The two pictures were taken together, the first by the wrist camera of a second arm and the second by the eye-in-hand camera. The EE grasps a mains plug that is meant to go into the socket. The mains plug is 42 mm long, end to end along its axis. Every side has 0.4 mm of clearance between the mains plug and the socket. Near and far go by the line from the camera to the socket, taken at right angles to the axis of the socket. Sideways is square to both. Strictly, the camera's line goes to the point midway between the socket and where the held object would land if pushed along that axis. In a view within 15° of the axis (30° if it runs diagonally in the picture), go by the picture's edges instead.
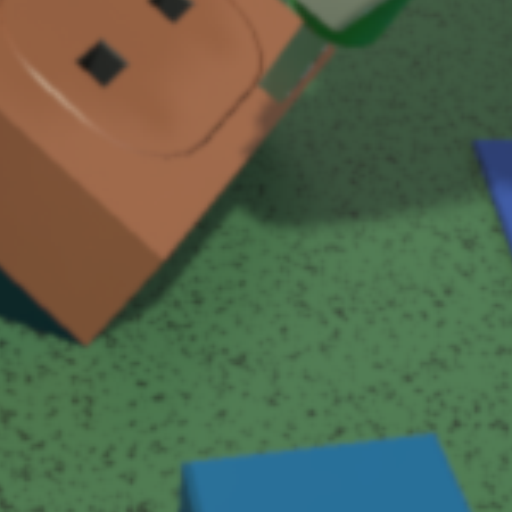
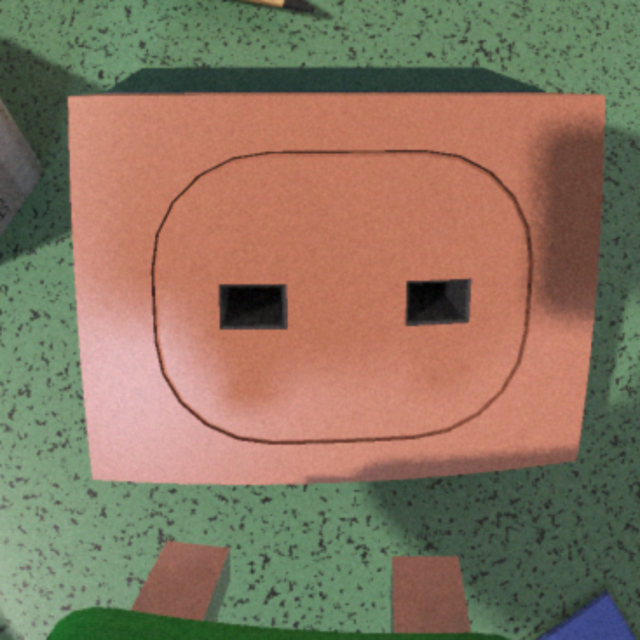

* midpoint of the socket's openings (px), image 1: (138, 31)
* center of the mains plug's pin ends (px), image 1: (314, 42)
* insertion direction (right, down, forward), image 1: [-0.54, 0.68, 0.49]
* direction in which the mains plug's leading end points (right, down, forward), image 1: [-0.44, 0.67, 0.60]
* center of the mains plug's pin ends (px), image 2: (310, 567)
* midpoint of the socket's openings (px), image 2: (347, 305)
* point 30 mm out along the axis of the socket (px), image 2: (387, 417)
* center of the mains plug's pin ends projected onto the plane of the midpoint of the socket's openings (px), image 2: (300, 459)
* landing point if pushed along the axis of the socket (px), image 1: (226, 142)

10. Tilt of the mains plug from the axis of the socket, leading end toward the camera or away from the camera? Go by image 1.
away

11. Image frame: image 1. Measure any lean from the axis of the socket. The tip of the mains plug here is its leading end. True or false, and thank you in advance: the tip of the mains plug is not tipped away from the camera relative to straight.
False

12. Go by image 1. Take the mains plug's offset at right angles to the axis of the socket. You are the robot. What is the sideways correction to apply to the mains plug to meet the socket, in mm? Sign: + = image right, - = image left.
-20 mm

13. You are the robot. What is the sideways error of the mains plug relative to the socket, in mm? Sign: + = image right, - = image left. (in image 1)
+20 mm

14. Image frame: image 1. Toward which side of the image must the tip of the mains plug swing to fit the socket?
Left

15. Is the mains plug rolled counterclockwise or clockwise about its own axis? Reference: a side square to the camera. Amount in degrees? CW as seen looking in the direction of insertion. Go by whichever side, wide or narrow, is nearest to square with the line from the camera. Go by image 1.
clockwise, 3 degrees

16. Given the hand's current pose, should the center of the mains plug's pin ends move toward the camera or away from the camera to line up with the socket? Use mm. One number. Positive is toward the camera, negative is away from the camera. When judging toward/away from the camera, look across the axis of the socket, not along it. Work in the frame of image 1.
-7

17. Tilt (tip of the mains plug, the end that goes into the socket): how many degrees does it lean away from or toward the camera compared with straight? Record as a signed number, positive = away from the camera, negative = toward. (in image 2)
5°

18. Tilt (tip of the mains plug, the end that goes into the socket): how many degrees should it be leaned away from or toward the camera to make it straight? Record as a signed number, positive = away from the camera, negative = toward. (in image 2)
-5°

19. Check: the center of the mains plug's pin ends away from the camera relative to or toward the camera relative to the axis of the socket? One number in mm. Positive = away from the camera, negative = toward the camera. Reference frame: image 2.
+19

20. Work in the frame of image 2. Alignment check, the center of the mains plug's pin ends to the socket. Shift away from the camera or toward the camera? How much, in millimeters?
toward, 19 mm
